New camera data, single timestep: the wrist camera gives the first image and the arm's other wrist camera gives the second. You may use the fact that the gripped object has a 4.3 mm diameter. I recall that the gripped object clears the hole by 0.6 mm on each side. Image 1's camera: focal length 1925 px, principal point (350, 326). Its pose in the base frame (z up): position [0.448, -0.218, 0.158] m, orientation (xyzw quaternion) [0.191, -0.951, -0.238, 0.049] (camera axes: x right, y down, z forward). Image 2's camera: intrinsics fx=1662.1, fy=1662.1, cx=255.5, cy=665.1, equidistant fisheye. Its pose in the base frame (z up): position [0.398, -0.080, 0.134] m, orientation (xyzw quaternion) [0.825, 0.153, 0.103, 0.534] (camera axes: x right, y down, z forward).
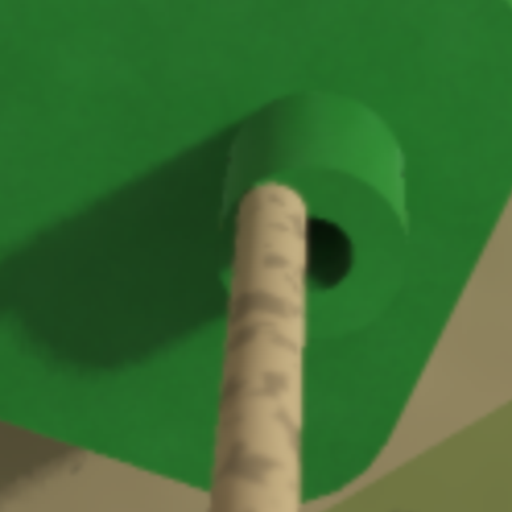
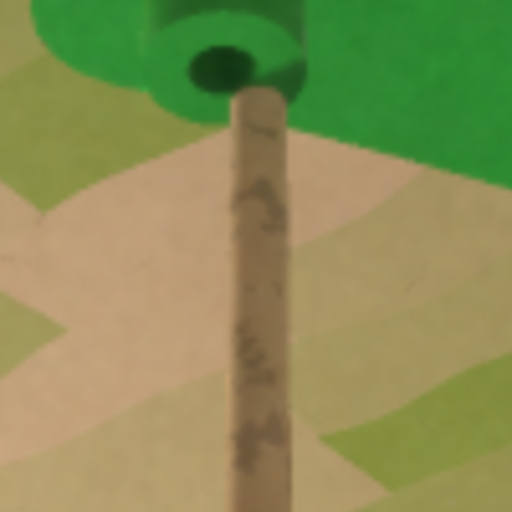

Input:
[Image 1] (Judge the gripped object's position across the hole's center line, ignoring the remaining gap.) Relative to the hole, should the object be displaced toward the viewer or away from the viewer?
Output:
Away from the viewer
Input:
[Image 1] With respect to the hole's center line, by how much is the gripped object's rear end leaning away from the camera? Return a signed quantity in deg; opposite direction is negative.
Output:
0
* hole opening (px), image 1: (312, 255)
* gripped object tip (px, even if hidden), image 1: (272, 211)
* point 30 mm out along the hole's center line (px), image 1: (303, 509)
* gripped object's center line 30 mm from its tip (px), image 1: (257, 457)
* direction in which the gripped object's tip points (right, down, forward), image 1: [-0.01, -0.47, 0.88]
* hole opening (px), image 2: (223, 70)
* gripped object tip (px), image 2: (258, 100)
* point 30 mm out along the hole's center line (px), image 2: (221, 400)
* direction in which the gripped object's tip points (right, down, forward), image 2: [0.00, -0.91, 0.41]
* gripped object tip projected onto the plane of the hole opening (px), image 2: (258, 99)
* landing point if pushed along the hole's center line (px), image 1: (272, 210)
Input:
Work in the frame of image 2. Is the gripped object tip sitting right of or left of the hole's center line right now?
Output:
right
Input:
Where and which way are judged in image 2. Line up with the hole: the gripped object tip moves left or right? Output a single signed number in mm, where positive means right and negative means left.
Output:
-3
